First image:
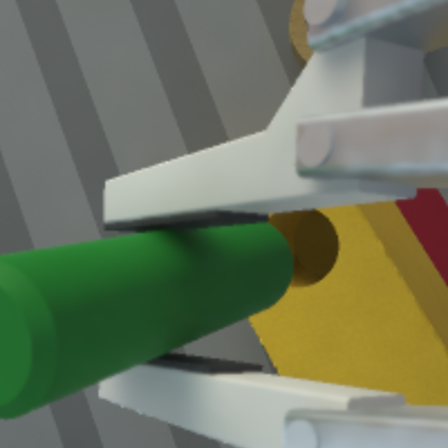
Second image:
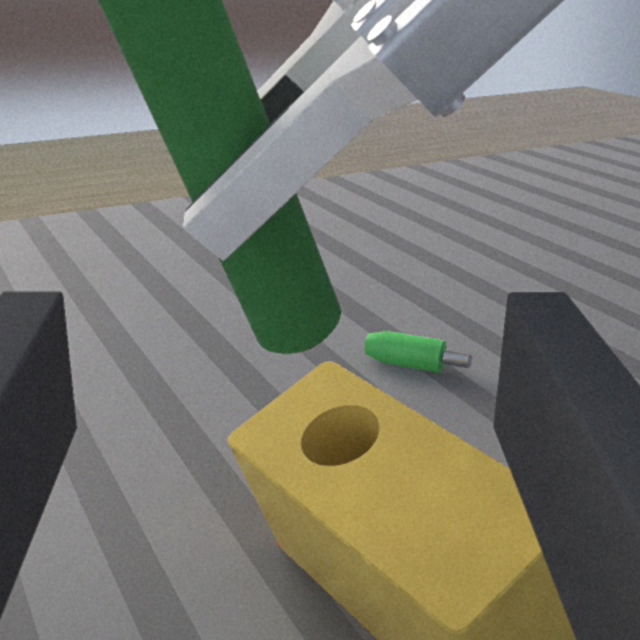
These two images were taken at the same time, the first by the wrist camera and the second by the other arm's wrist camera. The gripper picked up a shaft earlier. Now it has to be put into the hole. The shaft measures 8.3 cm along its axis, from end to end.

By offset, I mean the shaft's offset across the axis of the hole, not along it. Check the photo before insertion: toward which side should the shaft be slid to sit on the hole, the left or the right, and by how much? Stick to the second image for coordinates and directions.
The left, 0.8 mm

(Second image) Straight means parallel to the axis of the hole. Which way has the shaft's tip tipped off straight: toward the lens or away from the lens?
Away from the lens, by 1.9°.

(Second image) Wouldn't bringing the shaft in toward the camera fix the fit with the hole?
No
